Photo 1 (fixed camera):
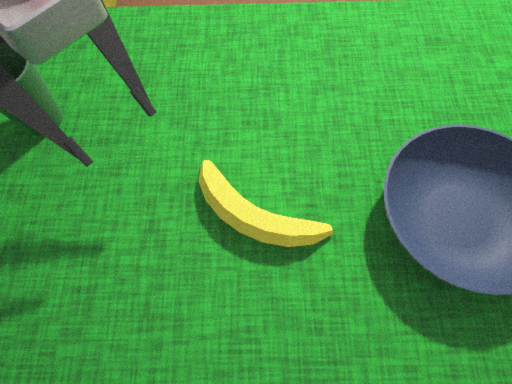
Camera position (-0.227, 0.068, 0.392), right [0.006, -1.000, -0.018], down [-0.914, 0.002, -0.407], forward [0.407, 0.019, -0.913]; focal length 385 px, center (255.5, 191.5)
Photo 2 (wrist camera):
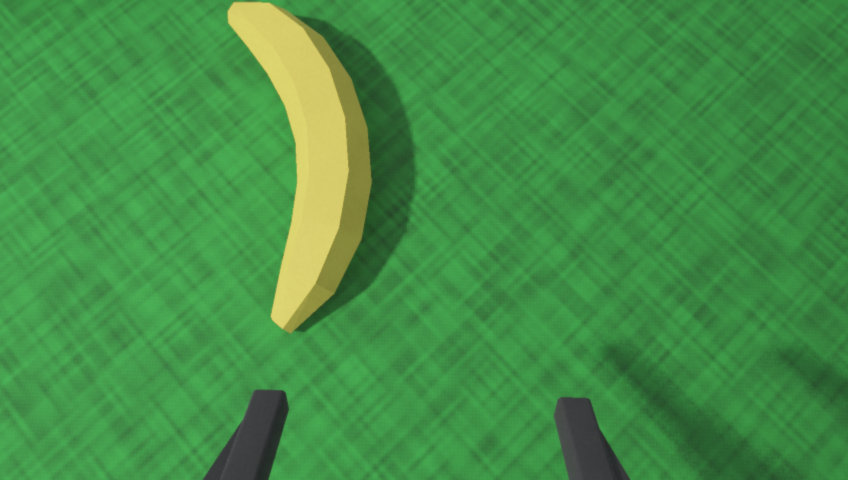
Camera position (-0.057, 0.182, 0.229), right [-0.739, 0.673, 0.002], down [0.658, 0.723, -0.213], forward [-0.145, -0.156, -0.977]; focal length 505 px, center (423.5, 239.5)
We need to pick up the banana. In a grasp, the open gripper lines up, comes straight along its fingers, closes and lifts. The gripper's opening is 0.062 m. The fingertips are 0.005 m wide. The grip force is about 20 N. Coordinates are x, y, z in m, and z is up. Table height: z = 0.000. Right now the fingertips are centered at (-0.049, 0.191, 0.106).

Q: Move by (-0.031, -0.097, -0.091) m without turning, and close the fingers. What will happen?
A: It's held firmly, and lifts cleanly.

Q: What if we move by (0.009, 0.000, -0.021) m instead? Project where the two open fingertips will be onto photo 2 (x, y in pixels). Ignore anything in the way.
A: (282, 415) and (511, 421)

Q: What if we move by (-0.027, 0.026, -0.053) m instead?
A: (441, 388) and (626, 393)

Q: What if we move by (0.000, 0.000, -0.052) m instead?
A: (328, 384) and (515, 389)

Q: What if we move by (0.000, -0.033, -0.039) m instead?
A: (255, 308) and (449, 313)

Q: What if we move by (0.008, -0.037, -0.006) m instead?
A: (176, 306) and (422, 312)

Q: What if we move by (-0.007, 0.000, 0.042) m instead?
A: (251, 394) and (656, 404)

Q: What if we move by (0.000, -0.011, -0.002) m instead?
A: (261, 363) and (520, 370)
